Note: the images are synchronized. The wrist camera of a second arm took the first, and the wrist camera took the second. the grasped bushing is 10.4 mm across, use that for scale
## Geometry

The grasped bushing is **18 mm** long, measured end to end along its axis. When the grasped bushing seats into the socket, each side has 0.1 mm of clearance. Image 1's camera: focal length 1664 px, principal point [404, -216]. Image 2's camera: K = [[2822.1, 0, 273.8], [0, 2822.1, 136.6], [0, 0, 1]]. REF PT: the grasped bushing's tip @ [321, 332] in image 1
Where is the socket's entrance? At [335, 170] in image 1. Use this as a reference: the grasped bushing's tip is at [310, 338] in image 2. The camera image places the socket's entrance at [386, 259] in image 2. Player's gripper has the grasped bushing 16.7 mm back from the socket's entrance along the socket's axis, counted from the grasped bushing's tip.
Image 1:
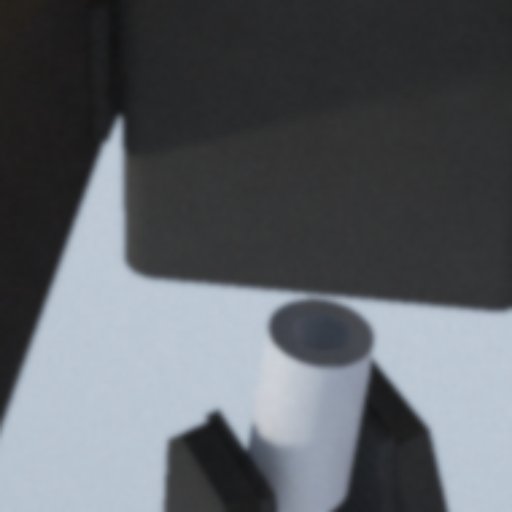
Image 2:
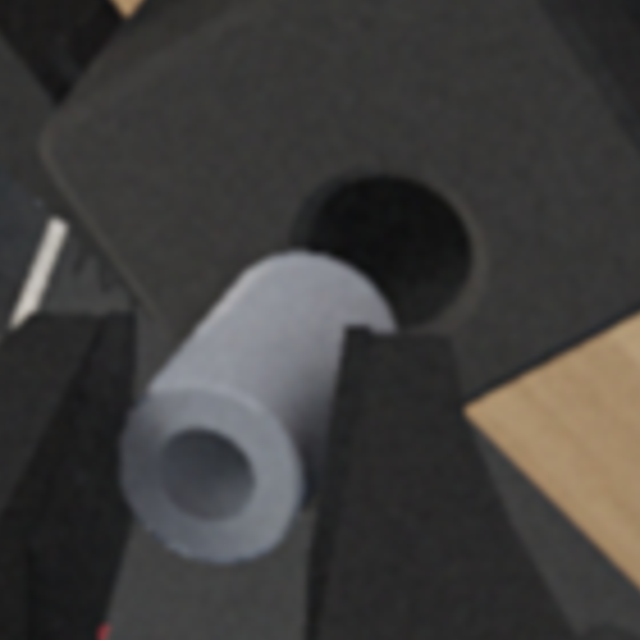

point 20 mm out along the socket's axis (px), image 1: [328, 340]
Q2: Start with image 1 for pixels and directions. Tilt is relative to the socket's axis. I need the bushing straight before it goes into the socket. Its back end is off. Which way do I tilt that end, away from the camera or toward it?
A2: Away from the camera.
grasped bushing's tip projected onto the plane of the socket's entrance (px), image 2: [356, 227]
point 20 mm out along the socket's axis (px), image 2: [334, 397]
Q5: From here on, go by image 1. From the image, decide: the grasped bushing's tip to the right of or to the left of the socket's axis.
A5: left
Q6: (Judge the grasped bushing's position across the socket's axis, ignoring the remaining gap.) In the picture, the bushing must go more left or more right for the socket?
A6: More right
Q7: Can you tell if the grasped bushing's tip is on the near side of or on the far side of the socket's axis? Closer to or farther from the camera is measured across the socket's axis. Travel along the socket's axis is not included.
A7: near side
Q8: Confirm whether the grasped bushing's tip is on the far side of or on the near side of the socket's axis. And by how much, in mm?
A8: near side, 2.7 mm
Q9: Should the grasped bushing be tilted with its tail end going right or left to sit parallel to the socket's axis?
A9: right
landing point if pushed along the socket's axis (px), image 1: [326, 187]
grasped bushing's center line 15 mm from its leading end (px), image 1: [299, 458]
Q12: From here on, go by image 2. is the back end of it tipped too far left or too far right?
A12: left
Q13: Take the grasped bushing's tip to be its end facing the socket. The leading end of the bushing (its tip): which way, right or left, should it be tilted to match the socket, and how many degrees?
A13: Left, 7°
